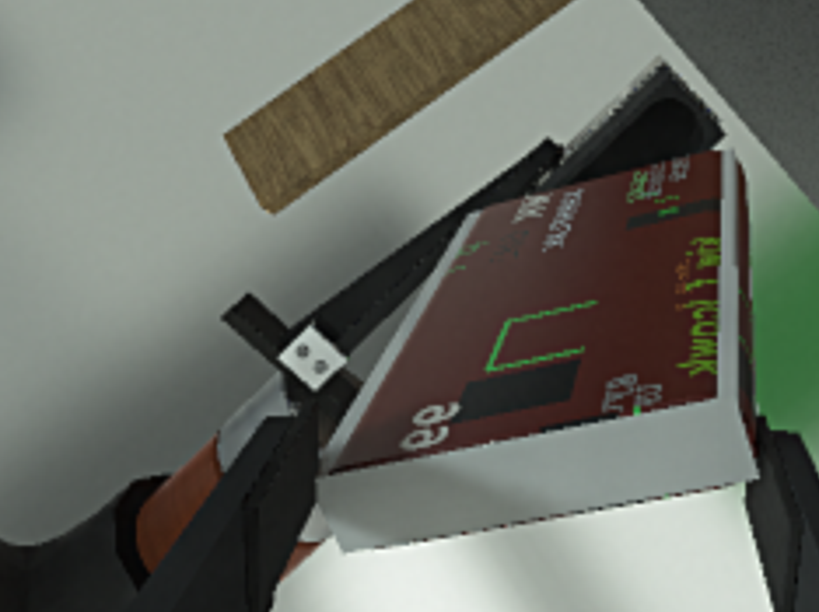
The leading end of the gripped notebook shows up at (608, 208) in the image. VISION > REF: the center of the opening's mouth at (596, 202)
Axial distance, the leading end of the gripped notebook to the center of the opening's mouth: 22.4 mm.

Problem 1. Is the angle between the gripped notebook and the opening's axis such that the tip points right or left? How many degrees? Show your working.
Tip at (608, 208)
50 mm back along its center line: (584, 288)
If it were straight, that would be at (610, 256)
The difference has a component of 26.4 px left
At about 4.2 px/mm, that's 26.4 / 4.2 = 6.3 mm
Its tail end leans asin(6.3 / 50) = 7° that way, so its tip points right
Final answer: right, 7 degrees

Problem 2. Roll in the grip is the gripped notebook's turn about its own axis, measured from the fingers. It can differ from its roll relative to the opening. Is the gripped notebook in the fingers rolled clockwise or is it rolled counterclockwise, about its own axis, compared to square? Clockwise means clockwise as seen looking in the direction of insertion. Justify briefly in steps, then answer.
Across its tip, its midline runs from (479, 239) to (744, 175)
Square in the fingers, that would run from (471, 196) to (747, 220)
So it's rolled about 20° counterclockwise
Final answer: counterclockwise

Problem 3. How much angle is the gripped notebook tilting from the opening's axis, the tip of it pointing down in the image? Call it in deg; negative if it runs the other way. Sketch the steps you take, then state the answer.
Tip at (608, 208)
50 mm back along its center line: (584, 288)
If it were straight, that would be at (610, 256)
The difference has a component of 33.9 px down in the image
At about 4.03 px/mm, that's 33.9 / 4.03 = 8.4 mm
Its tail end leans asin(8.4 / 50) = 10° that way, so its tip points up in the image
Final answer: -10

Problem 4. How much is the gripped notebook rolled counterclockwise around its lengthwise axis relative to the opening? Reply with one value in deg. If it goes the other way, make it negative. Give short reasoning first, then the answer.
Across its tip, its midline runs from (479, 239) to (744, 175)
Matched to the opening, that would run from (514, 290) to (711, 118)
So it's rolled about 27° clockwise
Final answer: -27
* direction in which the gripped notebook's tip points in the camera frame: [0.10, -0.38, 0.92]
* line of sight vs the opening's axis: 13 degrees
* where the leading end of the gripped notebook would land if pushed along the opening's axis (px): (607, 191)
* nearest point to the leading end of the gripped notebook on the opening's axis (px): (596, 220)
